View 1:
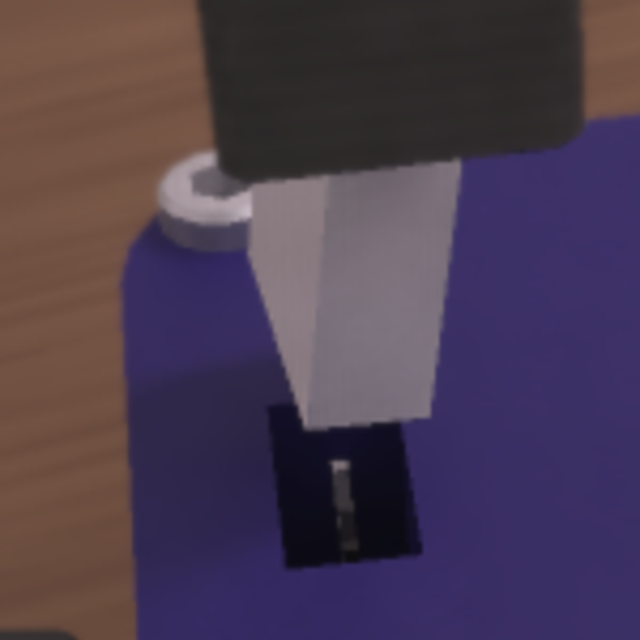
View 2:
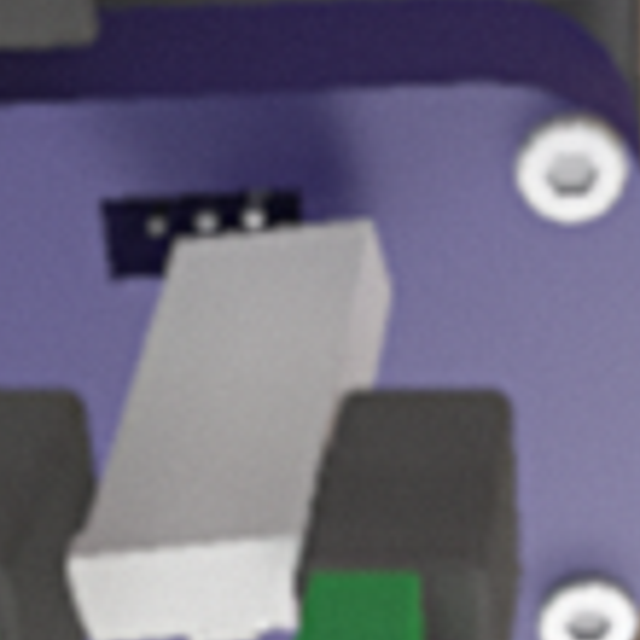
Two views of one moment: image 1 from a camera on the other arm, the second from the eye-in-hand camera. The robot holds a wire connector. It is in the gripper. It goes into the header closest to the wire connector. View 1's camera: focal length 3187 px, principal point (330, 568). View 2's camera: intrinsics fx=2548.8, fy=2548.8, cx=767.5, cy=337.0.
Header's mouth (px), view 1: (342, 477)
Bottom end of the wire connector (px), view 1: (336, 339)
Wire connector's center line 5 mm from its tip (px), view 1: (344, 251)
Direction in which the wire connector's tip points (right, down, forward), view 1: [-0.07, 0.71, 0.70]
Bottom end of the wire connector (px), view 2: (286, 264)
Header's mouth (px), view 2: (204, 234)
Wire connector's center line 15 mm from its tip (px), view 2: (246, 419)
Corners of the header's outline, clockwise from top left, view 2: (97, 197), (300, 187), (308, 270), (109, 281)
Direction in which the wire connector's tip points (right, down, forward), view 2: [0.00, -0.61, 0.79]
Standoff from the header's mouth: 3.8 mm
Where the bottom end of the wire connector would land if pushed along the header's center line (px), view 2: (288, 236)
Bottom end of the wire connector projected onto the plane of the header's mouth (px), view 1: (342, 409)
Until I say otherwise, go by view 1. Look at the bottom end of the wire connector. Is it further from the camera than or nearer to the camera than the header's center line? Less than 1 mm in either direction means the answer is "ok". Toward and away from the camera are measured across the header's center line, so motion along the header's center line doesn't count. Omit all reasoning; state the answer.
Further
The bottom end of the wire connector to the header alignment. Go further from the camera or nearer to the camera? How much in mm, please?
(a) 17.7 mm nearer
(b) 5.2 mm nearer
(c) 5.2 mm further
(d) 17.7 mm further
b
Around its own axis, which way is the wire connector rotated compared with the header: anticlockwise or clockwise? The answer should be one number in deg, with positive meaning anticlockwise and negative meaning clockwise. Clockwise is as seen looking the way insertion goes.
8
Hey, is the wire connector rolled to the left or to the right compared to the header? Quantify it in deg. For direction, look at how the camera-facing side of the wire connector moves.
8° right
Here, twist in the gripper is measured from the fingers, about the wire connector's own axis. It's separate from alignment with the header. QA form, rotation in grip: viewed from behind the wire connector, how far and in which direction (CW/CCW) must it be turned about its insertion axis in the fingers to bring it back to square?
8° CW
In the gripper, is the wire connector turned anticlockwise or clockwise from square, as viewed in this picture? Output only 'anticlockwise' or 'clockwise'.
anticlockwise
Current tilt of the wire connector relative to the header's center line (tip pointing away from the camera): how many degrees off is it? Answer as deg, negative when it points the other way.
7
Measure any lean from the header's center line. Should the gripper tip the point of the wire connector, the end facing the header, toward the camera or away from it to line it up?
Toward the camera
